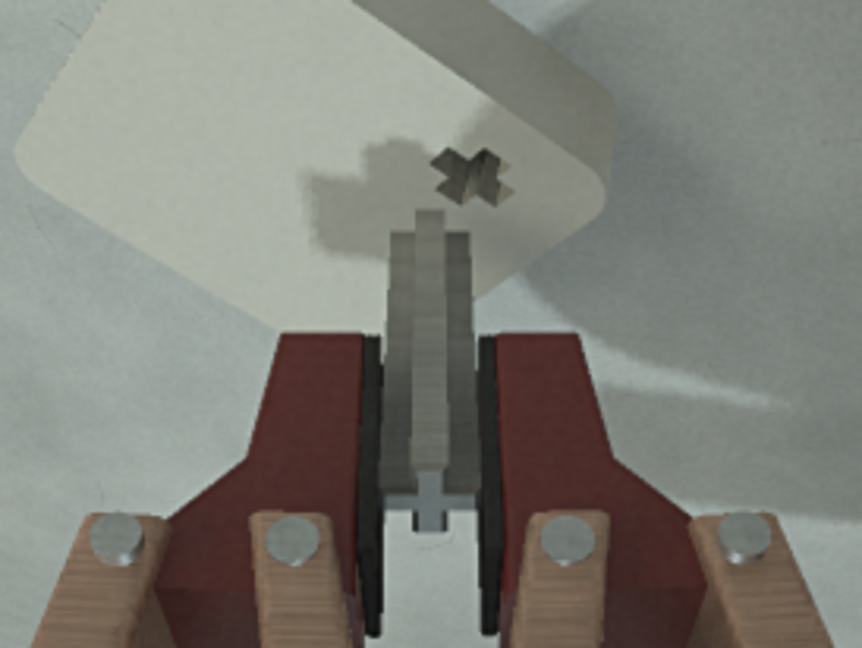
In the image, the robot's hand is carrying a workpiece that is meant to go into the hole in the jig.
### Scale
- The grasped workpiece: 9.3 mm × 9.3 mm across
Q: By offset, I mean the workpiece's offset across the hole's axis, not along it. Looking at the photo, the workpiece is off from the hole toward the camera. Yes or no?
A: No
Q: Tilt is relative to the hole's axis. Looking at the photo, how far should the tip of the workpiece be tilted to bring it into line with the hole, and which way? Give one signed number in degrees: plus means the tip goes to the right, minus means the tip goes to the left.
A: 9°
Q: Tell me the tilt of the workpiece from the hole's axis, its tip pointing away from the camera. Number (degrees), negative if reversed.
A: +16
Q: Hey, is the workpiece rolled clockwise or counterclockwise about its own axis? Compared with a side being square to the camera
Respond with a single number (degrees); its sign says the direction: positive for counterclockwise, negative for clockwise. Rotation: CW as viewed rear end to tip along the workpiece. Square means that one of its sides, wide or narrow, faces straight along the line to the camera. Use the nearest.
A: 0
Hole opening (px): (472, 177)
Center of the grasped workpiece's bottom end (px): (430, 239)
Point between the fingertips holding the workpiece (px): (429, 385)
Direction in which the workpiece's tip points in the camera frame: [-0.06, -0.57, 0.82]
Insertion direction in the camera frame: [0.15, -0.73, 0.66]
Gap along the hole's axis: 5 mm
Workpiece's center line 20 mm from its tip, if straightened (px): (393, 375)
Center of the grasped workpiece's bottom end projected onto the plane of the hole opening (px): (438, 208)
